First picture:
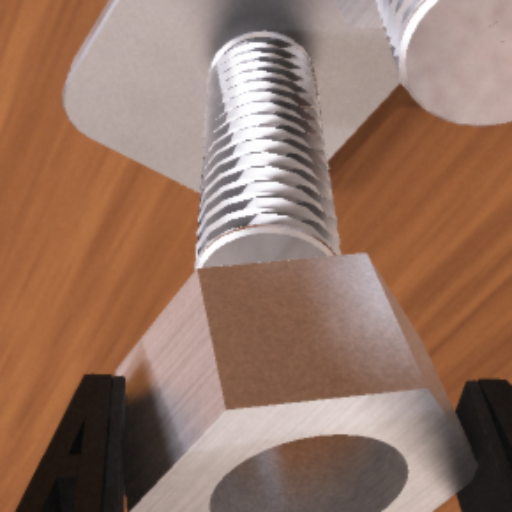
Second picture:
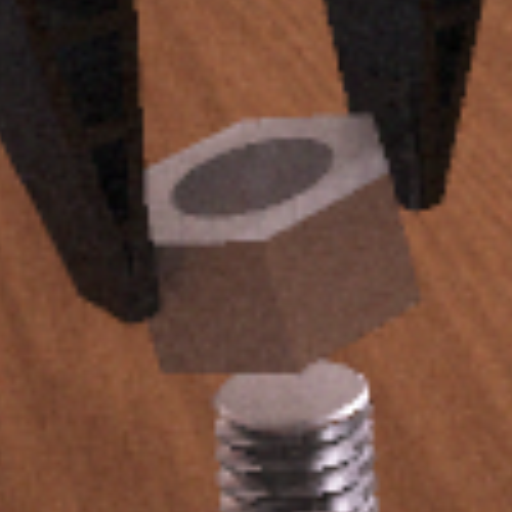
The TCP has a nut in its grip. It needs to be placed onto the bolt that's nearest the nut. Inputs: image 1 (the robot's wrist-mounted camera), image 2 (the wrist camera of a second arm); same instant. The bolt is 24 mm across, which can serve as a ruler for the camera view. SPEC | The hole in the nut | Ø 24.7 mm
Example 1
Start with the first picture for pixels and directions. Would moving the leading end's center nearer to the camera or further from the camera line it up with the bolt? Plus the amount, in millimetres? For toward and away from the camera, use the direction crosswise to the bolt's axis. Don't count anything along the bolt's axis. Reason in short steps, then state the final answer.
The first picture: leading end at (270, 352), bolt at (268, 283)
The second picture: leading end at (286, 302), bolt at (291, 390)
Let g be the gap along the axis, d the offset away from the first picture's camera, and s the offset to the right in the first picture
s ≈ 0.0 mm
In the first picture it looks 9.6 mm out along the axis: 0.73 g + 0.68 d = 9.6
In the second picture it looks 0.1 mm across the axis (right is positive): -0.61 d - 0.79 s = 0.1
Solving: g = 13.3 mm, d = -0.2 mm
Answer: Further, 0.2 mm
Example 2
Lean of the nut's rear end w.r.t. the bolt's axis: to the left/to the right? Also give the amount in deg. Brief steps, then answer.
Leading end at (270, 352)
20 mm back along its center line: (308, 489)
If it were straight, that would be at (274, 488)
The difference has a component of 33.5 px to the right
At about 8.32 px/mm, that's 33.5 / 8.32 = 4.0 mm
Its rear end leans asin(4.0 / 20) = 12° that way, so its leading end points to the left
Answer: Right, 12°
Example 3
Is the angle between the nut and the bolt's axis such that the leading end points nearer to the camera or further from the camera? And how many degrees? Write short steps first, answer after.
If it were straight, the nut would be seen about 52° from end-on
It's seen about 55° from end-on
Its rear end leans 55 - 52 = 3° further from the camera, so its leading end points nearer to the camera
Answer: Nearer, 3°
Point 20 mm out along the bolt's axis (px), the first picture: (271, 394)
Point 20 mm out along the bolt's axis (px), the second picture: (283, 258)
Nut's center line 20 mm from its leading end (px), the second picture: (253, 178)
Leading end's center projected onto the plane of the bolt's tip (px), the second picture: (292, 390)
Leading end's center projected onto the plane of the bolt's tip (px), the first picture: (268, 283)
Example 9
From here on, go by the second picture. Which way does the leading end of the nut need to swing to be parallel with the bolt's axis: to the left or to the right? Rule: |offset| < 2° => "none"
Left
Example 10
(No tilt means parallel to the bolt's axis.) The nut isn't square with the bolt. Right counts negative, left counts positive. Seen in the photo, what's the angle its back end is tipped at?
11°
